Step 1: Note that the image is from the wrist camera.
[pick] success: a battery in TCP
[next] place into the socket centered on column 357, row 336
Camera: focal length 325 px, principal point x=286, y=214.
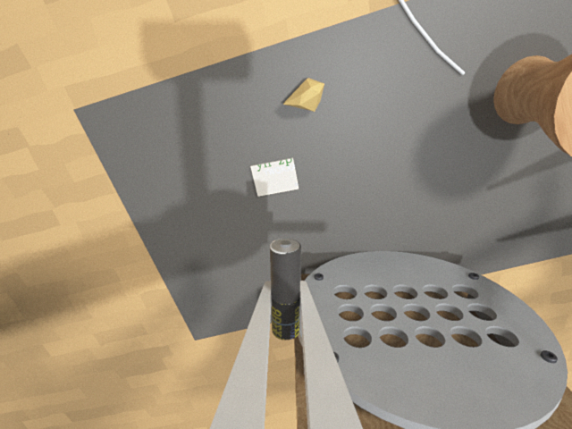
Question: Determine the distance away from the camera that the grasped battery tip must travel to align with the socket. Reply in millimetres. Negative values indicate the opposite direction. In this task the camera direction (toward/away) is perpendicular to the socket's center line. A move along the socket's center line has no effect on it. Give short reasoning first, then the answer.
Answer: Tip at x=285, y=330, socket at x=357, y=336
Gap along the axis ≈ 15.1 mm
Pushed straight in, it lands at x=285, y=352
Its miss has a component of 23.0 px nearer to the camera
Scale that way ≈ 1.38 px/mm
Offset = 23.0 / 1.38 = 16.7 mm
Answer: 16.7

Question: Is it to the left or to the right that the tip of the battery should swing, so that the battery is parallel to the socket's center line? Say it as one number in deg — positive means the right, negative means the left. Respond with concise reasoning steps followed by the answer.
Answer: Tip at x=285, y=330
50 mm back along its center line: x=285, y=245
If it were straight, that would be at x=285, y=245
The difference has a component of 0.0 px to the right
At about 2.18 px/mm, that's 0.0 / 2.18 = 0.0 mm
Its tail end leans asin(0.0 / 50) = 0° that way
Answer: 0

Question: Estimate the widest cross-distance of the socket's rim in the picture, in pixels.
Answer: 30 px

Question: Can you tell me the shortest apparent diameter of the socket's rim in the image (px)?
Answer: 20 px

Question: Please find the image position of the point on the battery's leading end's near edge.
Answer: x=283, y=340

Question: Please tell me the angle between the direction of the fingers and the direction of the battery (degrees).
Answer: 91°

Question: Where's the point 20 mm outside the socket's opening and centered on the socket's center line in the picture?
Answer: x=360, y=308

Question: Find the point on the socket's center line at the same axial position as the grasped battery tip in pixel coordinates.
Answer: x=359, y=315
